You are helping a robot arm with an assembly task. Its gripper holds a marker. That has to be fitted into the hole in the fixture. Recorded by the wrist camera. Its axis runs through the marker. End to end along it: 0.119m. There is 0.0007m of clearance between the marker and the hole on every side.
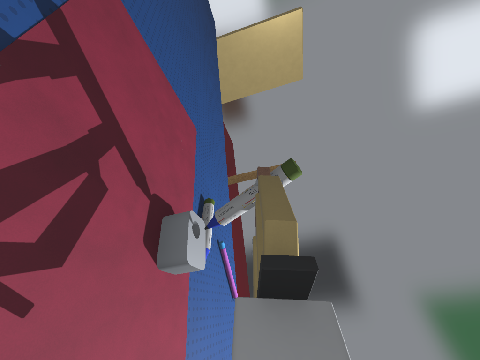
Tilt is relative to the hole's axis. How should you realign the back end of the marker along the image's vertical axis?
Tilt it down
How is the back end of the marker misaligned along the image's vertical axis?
Tilted up
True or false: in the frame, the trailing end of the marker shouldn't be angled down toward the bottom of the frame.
False
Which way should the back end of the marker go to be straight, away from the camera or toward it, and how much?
Away from the camera, 16.2 degrees.
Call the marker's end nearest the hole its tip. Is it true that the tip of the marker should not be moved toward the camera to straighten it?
No
